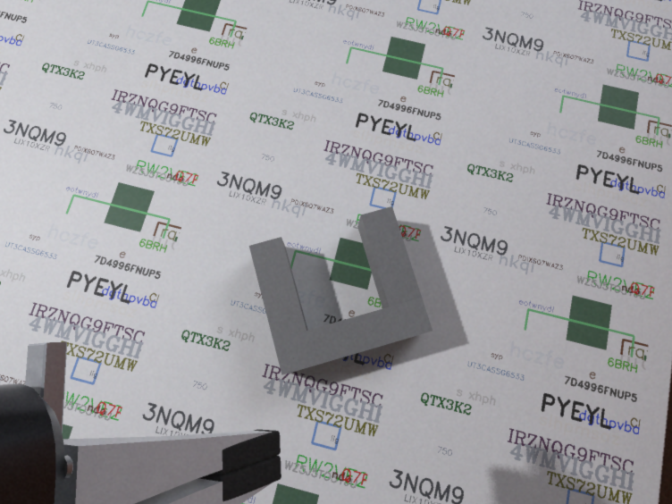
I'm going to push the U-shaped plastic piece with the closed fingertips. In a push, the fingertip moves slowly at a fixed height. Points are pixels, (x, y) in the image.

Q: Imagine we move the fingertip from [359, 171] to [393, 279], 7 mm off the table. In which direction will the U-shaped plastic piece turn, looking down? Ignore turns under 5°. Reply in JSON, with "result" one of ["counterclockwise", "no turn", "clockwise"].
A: {"result": "clockwise"}
